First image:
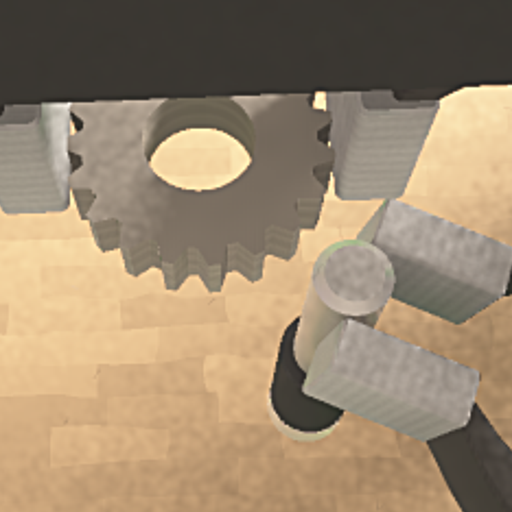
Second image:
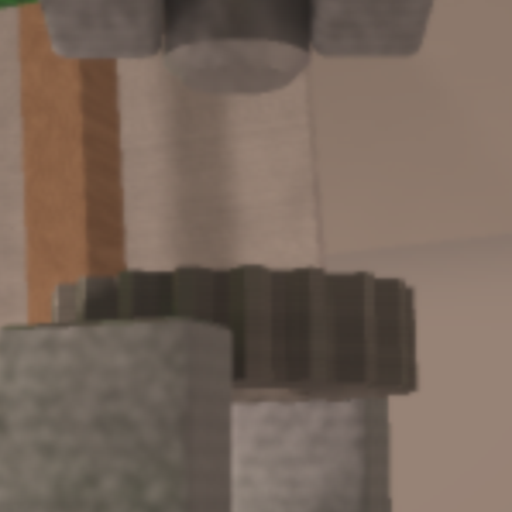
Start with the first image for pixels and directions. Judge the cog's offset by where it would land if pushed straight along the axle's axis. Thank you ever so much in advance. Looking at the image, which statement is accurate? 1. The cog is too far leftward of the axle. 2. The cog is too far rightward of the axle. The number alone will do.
1
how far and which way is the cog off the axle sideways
24.9 mm left
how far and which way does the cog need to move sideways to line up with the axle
24.9 mm right
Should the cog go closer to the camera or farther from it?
Closer
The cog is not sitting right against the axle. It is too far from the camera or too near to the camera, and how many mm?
Too far from the camera, by 5.7 mm.
